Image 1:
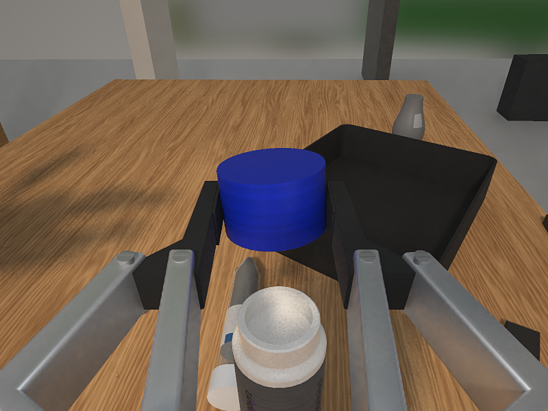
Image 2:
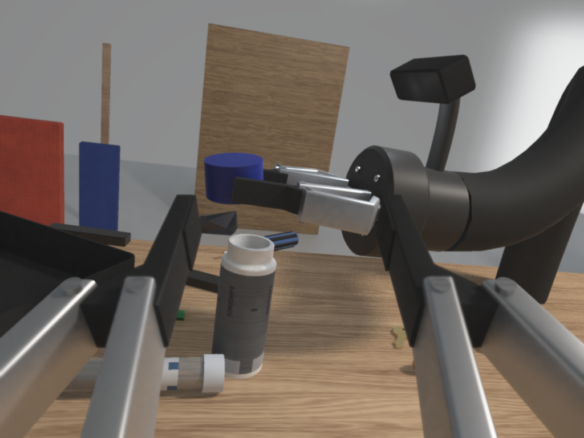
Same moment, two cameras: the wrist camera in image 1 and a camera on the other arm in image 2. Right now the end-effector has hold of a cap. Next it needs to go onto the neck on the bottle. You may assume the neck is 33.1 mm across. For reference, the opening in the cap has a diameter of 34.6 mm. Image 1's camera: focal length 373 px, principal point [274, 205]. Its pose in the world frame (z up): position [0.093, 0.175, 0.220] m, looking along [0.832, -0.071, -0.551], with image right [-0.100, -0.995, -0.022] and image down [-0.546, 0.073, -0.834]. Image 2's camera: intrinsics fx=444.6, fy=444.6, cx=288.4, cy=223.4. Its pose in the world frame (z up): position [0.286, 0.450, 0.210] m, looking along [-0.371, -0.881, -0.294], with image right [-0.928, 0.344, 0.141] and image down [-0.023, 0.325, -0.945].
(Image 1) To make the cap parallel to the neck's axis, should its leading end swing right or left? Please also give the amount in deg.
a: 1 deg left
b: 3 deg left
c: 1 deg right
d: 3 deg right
b
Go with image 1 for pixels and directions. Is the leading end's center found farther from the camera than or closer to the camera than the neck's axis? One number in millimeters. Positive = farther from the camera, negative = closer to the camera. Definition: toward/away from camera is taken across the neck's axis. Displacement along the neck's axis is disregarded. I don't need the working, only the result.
16
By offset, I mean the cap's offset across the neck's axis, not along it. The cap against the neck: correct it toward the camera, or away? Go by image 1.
toward the camera
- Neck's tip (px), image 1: [278, 315]
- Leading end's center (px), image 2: [234, 195]
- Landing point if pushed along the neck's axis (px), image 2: [229, 240]
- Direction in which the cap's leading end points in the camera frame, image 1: [0.07, 0.90, 0.43]
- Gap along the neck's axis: 33 mm
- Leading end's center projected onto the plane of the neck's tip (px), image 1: [277, 286]
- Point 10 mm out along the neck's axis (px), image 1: [278, 298]
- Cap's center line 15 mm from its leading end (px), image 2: [234, 173]
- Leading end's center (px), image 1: [275, 224]
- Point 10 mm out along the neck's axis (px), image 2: [253, 228]
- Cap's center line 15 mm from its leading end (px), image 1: [272, 189]
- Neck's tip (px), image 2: [251, 241]
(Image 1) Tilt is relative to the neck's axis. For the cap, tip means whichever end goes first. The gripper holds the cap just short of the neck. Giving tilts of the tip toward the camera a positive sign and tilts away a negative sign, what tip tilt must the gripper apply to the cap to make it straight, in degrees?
-8°
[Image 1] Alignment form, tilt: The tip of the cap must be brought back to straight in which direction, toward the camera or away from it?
The tip must be brought back 8° away from the camera.
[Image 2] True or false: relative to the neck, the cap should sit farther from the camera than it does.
True
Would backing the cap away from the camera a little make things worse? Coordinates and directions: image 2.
No
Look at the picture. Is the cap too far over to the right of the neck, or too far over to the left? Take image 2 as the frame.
left
